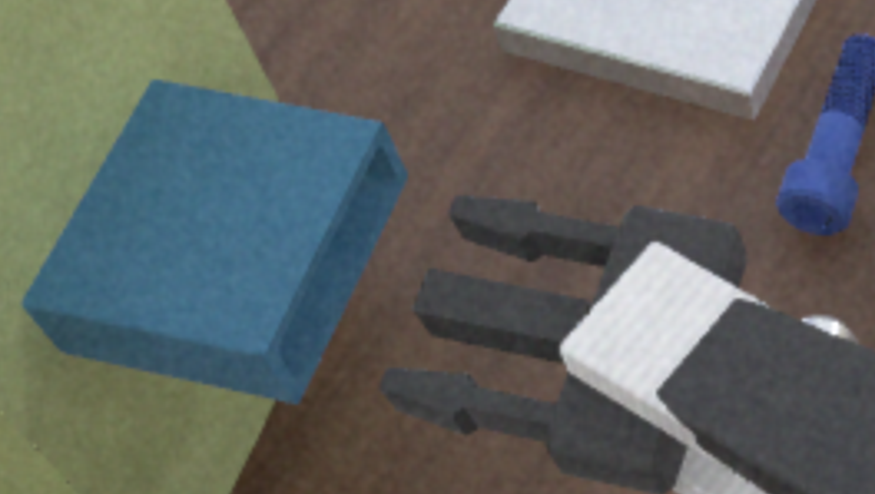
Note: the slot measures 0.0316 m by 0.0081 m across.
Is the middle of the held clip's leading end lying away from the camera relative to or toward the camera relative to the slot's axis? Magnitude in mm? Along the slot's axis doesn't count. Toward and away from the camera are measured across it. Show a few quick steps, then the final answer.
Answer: Leading end at (427, 301), slot at (340, 260)
Gap along the axis ≈ 9.9 mm
Pushed straight in, it lands at (355, 286)
Its miss has a component of 20.2 px away from the camera
Scale that way ≈ 3.68 px/mm
Offset = 20.2 / 3.68 = 5.5 mm
Answer: Away, 5.5 mm
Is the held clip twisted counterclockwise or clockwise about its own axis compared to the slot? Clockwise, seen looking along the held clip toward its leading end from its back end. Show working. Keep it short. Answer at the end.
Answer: Across its leading end, its midline runs from (388, 400) to (464, 207)
Matched to the slot, that would run from (384, 394) to (467, 213)
So it's rolled about 6° counterclockwise
Answer: Counterclockwise
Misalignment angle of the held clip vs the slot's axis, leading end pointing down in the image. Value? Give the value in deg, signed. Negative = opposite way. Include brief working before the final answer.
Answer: Leading end at (427, 301)
10 mm back along its center line: (500, 316)
If it were straight, that would be at (500, 316)
The difference has a component of 0.0 px up in the image
At about 7.95 px/mm, that's 0.0 / 7.95 = 0.0 mm
Its back end leans asin(0.0 / 10) = 0° that way
Answer: 0
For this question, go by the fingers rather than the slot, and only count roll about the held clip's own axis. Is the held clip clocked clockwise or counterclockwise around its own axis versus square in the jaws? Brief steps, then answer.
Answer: Across its leading end, its midline runs from (388, 400) to (464, 207)
Square in the fingers, that would run from (384, 394) to (467, 213)
So it's rolled about 6° counterclockwise
Answer: Counterclockwise
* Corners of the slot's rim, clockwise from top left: (380, 141), (398, 179), (298, 384), (276, 350)
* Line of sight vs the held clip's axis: 66 degrees
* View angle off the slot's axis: 63 degrees
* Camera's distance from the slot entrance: 24.6 cm
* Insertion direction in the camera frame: [-0.97, -0.19, 0.17]
